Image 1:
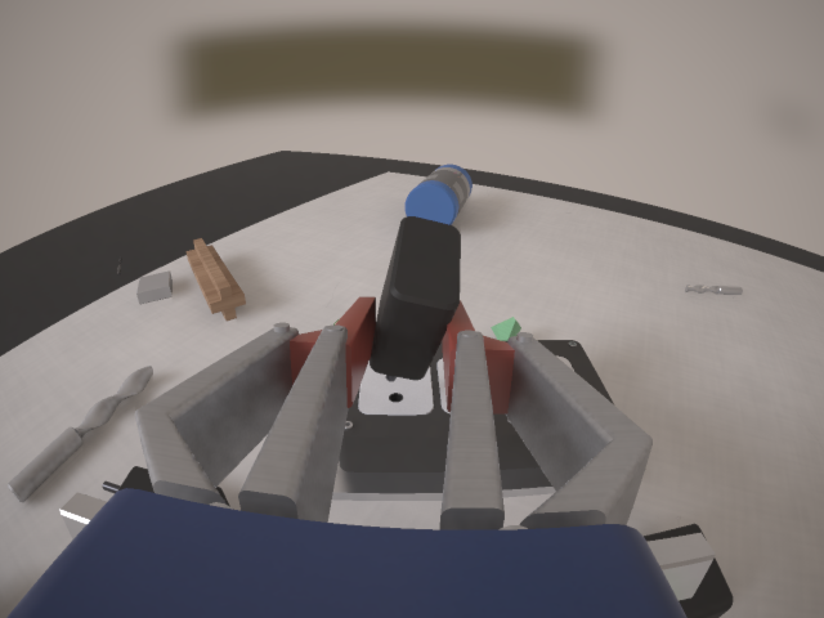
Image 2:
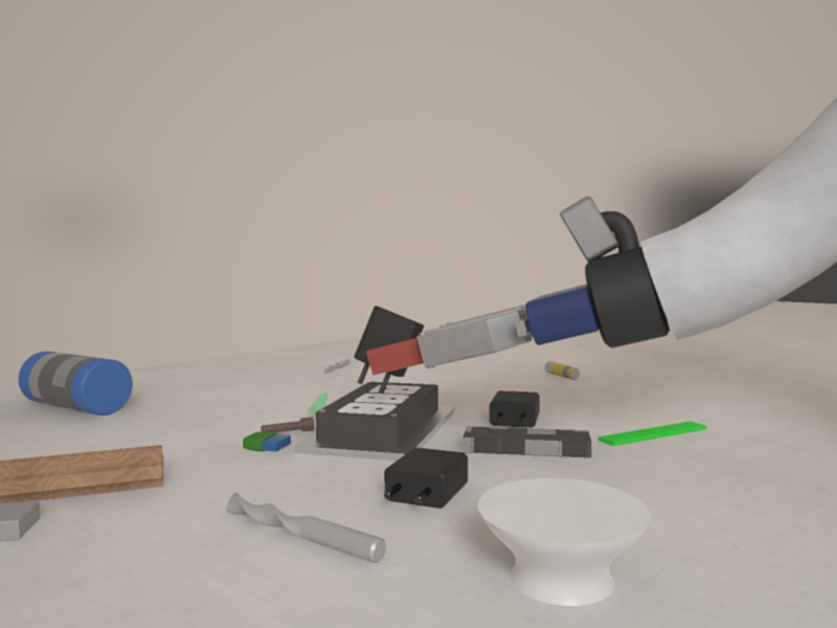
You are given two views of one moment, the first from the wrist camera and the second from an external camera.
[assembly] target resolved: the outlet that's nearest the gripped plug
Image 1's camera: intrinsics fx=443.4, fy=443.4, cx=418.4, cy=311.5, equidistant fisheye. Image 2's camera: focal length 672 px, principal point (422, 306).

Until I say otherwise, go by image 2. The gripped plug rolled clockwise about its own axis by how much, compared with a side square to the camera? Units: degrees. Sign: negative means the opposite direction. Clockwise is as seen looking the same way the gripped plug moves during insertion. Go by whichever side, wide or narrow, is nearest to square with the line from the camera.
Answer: 20

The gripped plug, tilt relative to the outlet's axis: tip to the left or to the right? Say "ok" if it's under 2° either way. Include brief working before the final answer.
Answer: Tip at (370, 388)
50 mm back along its center line: (394, 328)
If it were straight, that would be at (368, 324)
The difference has a component of 25.7 px to the right
At about 1.3 px/mm, that's 25.7 / 1.3 = 19.8 mm
Its top leans asin(19.8 / 50) = 23° that way, so its tip points to the left
=> Left

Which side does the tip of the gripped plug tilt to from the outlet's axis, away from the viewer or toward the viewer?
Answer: Toward

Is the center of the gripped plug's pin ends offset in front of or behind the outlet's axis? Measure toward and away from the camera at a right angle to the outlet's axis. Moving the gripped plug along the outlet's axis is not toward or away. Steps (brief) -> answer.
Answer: Image 2: tip at (370, 388), outlet at (367, 408)
Image 1: tip at (393, 358), outlet at (396, 383)
Let g be the gap along the axis, d the offset away from image 2's camera, and s the offset to the right in image 2
s ≈ 2.3 mm
In image 2 it looks 15.0 mm out along the axis: 0.97 g + 0.24 d = 15.0
In image 1 it looks -1.1 mm across the axis (right is positive): 0.94 d + 0.34 s = -1.1
Solving: g = 16.0 mm, d = -2.0 mm
=> In front

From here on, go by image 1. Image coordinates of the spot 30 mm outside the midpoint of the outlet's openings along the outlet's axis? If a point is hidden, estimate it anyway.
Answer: (395, 327)

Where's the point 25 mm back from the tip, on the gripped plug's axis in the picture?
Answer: (405, 323)

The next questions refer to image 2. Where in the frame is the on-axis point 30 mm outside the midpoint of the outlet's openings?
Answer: (366, 370)

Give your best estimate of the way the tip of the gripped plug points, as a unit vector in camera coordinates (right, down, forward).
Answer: [-0.38, 0.93, -0.01]

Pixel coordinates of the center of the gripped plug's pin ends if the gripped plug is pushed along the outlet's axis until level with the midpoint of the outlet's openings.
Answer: (370, 408)

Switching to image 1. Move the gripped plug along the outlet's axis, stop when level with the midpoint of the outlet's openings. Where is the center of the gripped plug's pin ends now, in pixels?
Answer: (393, 387)

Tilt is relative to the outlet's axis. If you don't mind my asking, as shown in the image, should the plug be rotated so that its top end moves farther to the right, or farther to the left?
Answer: Its top end should move 11° farther to the left.

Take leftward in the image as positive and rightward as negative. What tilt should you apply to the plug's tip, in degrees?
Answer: -11°

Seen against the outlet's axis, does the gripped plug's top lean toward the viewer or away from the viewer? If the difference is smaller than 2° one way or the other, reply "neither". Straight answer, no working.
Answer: Toward

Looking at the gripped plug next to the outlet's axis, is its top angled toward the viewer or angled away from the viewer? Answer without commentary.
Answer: Toward
